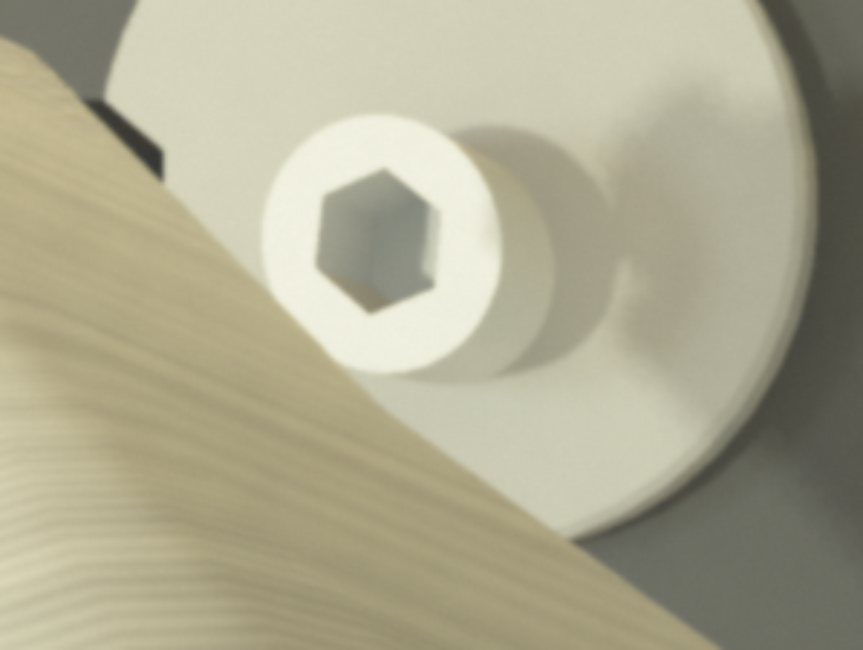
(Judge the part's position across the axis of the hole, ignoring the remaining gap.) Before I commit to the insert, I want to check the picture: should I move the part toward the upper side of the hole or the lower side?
Move it toward the upper side in the picture.
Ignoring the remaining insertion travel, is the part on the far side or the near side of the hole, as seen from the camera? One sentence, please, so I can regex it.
It is on the far side.
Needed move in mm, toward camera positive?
1 mm
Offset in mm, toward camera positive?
-1 mm
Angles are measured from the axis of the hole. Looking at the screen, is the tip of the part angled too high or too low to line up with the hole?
Too high
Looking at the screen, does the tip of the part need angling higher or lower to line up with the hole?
Lower
